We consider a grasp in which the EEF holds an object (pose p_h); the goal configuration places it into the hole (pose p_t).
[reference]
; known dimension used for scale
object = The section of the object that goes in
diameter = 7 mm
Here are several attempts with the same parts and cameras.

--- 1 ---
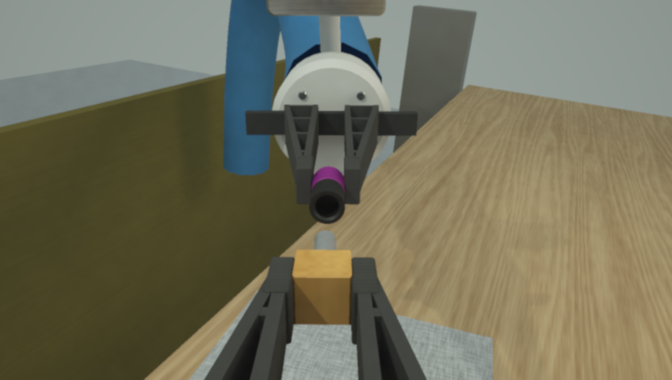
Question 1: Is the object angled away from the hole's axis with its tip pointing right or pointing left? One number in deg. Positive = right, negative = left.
0
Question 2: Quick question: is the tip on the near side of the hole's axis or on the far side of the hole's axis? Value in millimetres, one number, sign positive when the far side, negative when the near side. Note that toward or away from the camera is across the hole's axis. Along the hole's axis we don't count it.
0
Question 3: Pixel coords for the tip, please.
(325, 239)
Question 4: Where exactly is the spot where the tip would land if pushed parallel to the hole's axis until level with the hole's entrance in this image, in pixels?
(327, 207)

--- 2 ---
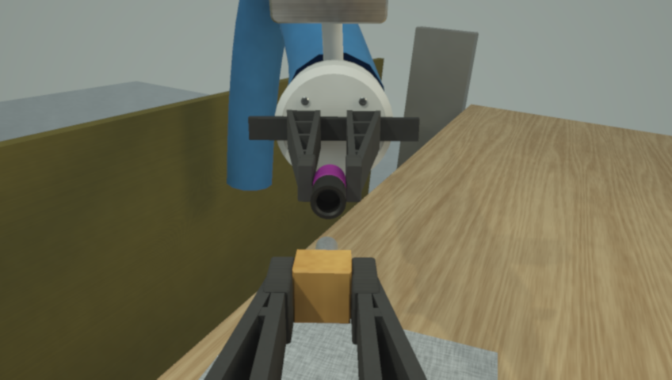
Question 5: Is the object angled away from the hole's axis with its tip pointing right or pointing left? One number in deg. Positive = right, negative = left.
1
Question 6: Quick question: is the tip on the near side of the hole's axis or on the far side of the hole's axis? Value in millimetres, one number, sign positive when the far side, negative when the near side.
5
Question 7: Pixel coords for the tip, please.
(326, 246)
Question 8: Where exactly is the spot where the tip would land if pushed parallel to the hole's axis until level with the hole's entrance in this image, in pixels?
(328, 216)

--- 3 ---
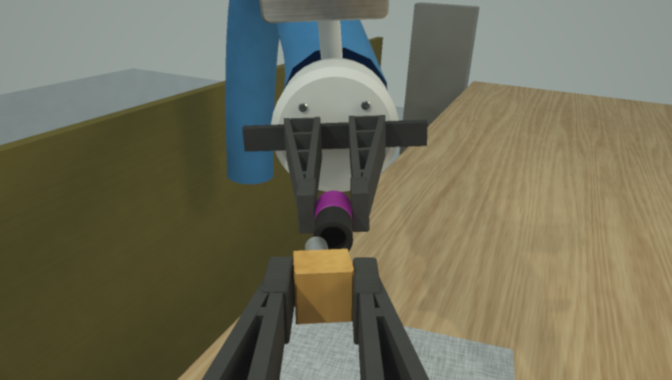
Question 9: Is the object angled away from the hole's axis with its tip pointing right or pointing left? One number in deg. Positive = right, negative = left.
-6
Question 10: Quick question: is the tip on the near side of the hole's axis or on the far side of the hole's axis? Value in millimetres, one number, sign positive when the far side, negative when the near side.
1
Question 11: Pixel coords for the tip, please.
(316, 246)
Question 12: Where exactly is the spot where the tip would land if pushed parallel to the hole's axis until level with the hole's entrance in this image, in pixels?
(316, 242)

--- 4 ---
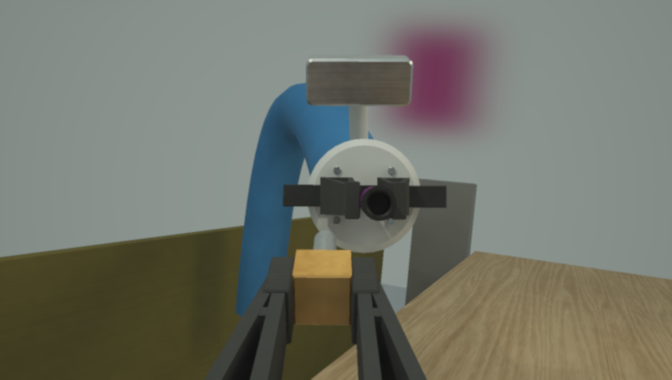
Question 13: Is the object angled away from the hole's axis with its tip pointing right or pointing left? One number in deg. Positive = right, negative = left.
0
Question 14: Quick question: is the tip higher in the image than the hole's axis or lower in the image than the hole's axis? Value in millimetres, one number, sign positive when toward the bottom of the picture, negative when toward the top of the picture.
10
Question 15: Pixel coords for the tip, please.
(325, 239)
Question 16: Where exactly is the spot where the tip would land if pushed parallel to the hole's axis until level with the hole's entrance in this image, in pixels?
(328, 231)

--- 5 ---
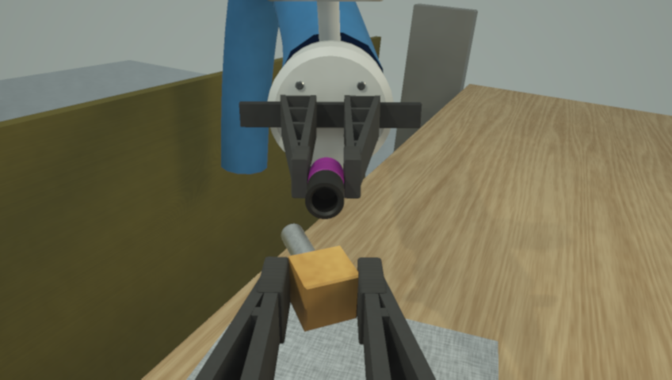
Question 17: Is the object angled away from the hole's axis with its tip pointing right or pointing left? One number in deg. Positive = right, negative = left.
-23
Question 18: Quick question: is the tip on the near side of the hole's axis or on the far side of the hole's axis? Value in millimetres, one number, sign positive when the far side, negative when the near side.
6
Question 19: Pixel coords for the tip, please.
(291, 232)
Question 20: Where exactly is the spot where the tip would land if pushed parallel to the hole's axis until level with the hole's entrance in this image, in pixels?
(294, 215)
